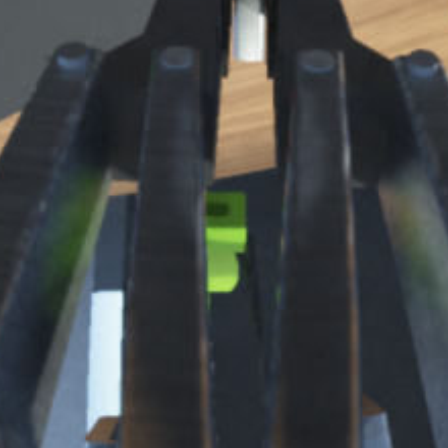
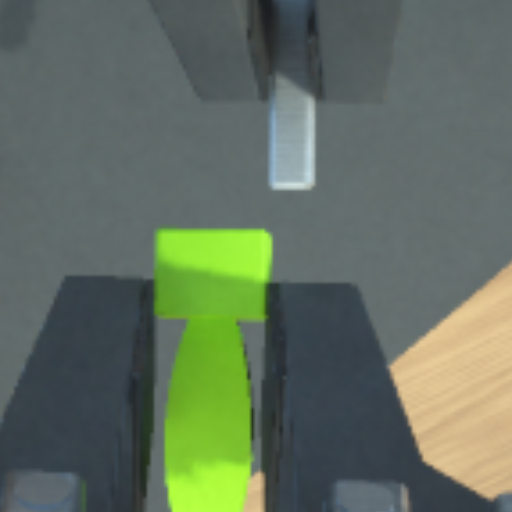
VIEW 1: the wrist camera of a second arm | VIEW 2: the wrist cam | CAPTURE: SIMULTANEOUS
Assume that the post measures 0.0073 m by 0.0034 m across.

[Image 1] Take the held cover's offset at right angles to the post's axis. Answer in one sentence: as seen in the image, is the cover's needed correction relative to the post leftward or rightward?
Its needed correction is rightward.
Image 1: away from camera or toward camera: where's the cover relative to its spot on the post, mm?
toward camera, 34.7 mm
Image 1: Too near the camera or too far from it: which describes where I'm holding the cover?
Too near the camera.
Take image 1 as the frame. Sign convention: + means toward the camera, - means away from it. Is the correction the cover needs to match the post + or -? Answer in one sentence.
The correction is -.
